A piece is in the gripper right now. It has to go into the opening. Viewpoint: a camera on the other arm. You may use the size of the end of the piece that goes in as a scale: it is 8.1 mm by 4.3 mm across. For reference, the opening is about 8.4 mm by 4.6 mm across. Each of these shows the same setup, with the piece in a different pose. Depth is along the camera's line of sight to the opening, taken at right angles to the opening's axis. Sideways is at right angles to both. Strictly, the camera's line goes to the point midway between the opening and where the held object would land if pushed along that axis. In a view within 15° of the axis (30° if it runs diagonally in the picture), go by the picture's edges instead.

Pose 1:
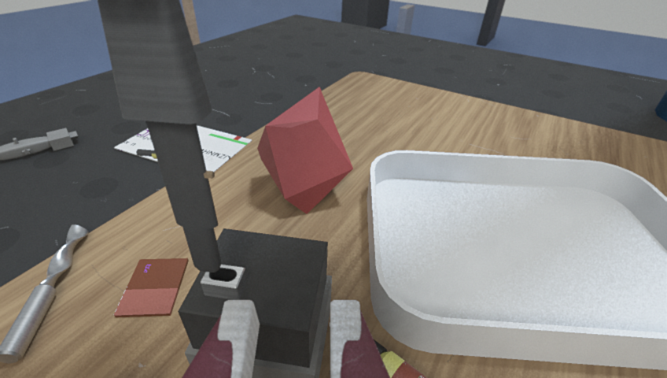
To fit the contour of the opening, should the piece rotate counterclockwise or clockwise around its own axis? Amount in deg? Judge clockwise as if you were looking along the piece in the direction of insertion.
0.0°
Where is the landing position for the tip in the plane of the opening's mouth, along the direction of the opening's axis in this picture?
(213, 285)
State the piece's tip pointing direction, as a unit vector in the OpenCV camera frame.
[-0.01, 0.82, 0.57]

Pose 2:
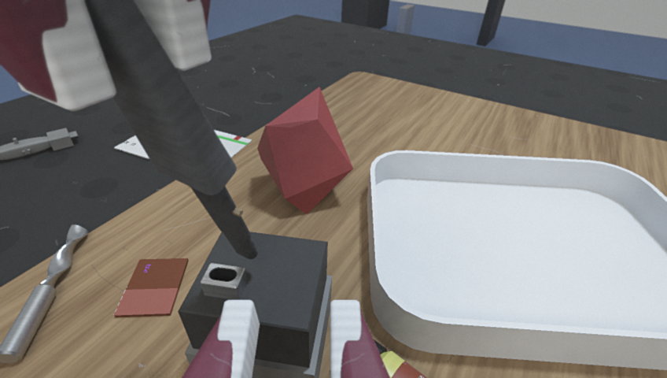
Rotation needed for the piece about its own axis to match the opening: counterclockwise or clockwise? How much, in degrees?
counterclockwise, 18.9°
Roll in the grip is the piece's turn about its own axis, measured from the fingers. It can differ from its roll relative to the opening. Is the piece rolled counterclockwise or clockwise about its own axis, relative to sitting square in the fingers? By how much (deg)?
counterclockwise, 4.1°
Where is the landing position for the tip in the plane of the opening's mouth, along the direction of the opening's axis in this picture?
(248, 257)
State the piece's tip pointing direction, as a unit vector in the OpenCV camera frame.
[0.05, 0.54, 0.84]
